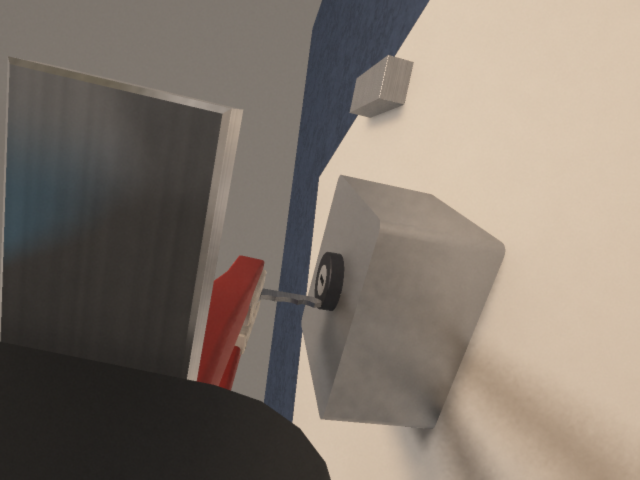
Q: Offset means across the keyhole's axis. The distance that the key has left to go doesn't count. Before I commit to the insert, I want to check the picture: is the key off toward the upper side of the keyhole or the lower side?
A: It's off toward the lower side in the picture.
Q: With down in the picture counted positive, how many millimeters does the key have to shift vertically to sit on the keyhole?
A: -9 mm
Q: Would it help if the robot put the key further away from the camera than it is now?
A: Yes
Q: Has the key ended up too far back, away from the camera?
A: No
